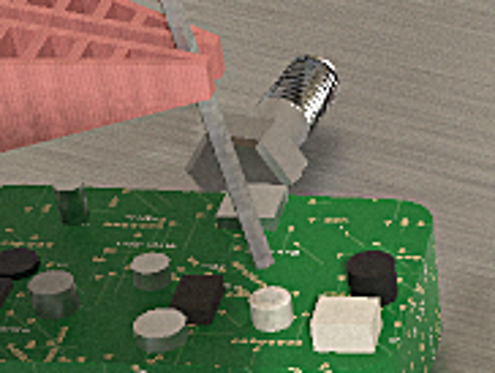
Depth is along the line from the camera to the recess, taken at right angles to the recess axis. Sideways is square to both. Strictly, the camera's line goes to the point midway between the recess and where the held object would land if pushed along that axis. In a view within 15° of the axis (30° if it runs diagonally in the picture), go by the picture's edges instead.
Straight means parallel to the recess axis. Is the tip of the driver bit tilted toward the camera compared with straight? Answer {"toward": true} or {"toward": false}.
{"toward": true}
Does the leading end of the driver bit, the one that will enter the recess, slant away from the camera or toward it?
toward
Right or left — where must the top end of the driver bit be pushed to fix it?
It must be pushed to the right.
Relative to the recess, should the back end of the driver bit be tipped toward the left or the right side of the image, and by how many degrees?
Toward the right side, 9 degrees
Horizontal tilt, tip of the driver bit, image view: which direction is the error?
Right
